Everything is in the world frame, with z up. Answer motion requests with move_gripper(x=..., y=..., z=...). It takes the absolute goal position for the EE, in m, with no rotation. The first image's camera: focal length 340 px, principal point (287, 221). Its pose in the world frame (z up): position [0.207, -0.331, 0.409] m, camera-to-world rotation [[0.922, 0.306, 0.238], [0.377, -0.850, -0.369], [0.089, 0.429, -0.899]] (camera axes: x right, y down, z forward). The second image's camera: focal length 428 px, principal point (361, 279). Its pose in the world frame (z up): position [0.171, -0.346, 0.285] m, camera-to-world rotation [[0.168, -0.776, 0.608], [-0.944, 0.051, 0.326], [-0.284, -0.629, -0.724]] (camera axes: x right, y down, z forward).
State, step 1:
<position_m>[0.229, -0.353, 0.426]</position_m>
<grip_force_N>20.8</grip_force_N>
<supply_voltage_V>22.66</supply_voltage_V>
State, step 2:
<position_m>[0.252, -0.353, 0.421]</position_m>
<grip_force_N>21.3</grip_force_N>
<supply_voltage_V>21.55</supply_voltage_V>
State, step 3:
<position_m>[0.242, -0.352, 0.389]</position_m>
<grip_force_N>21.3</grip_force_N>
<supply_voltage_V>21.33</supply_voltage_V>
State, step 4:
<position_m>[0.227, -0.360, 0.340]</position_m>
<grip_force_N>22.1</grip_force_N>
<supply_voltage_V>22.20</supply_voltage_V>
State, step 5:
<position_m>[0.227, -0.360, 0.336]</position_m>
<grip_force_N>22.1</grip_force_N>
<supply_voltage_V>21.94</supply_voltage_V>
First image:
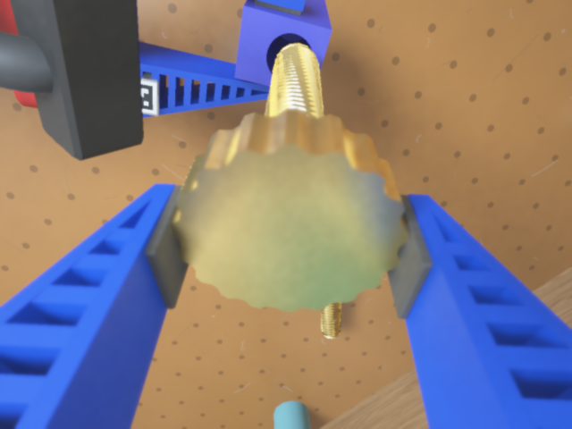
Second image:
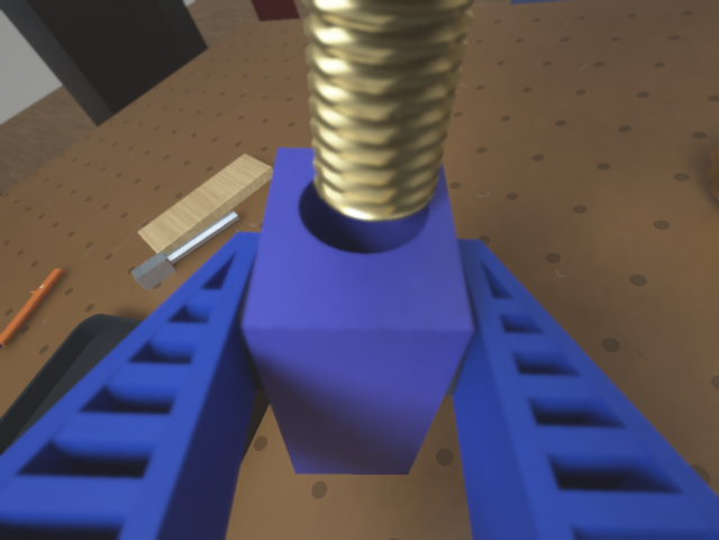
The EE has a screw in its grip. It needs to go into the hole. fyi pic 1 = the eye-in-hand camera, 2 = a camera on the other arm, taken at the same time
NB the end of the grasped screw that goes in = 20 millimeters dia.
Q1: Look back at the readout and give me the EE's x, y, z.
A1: [0.227, -0.360, 0.336]
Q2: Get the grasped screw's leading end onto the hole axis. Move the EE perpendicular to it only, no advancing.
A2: move_gripper(x=0.223, y=-0.359, z=0.336)
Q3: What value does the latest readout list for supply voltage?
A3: 21.94 V
